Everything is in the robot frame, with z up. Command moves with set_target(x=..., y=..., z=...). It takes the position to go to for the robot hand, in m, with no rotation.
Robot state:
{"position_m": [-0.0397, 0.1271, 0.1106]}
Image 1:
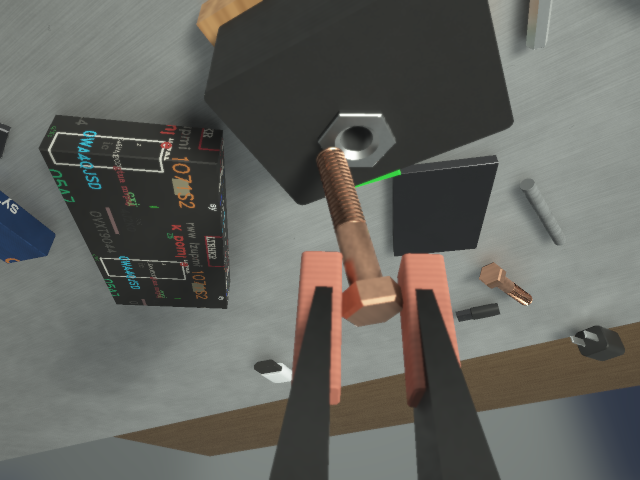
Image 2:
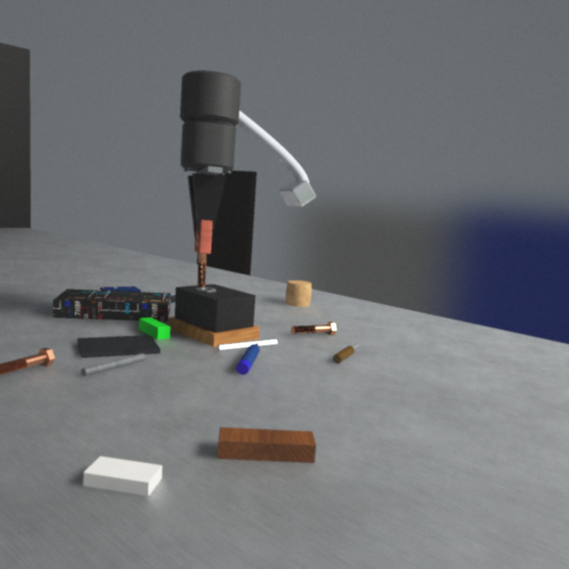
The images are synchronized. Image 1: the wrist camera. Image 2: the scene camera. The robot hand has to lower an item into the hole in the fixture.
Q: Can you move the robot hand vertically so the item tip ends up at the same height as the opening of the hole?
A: set_target(x=-0.0397, y=0.1271, z=0.1086)
